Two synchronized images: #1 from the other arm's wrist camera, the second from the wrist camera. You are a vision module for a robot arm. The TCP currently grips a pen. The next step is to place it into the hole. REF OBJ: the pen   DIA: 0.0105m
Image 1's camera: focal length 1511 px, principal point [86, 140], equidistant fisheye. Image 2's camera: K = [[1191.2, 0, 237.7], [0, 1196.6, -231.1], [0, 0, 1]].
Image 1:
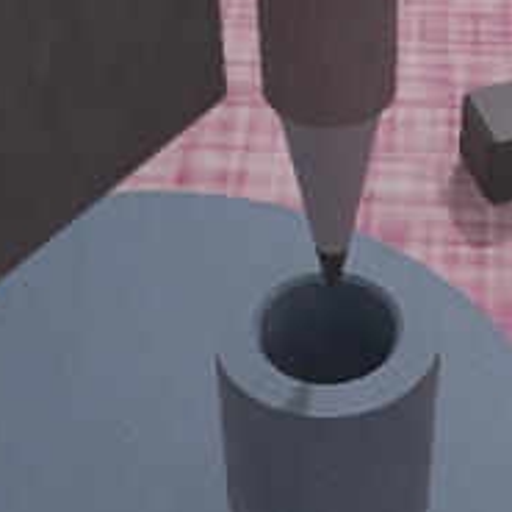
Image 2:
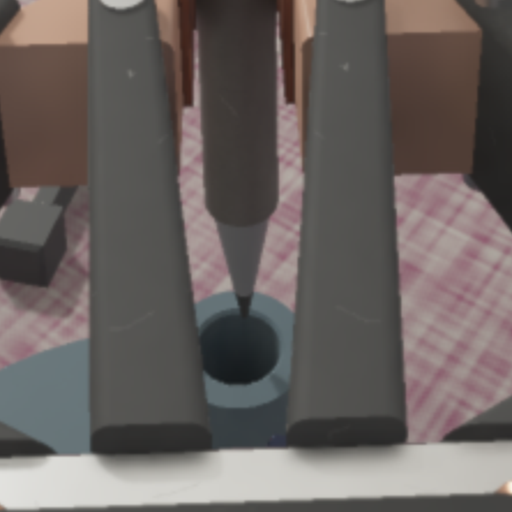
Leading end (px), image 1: [332, 286]
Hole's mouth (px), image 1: [327, 326]
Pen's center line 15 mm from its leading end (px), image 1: [330, 157]
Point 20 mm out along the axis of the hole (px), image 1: [324, 161]
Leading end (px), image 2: [244, 315]
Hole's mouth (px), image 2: [238, 345]
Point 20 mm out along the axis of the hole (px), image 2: [235, 245]
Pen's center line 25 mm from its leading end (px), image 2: [241, 185]
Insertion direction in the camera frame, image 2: [0.02, 0.91, 0.41]
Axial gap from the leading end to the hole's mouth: 6 mm
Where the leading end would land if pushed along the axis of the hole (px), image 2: [245, 346]
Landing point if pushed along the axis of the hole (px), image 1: [333, 334]

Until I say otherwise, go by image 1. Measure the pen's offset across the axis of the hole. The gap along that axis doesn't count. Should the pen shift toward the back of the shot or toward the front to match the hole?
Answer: Toward the back

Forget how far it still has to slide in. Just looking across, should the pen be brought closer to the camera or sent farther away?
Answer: farther away

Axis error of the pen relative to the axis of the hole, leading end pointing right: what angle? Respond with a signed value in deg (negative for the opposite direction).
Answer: 0
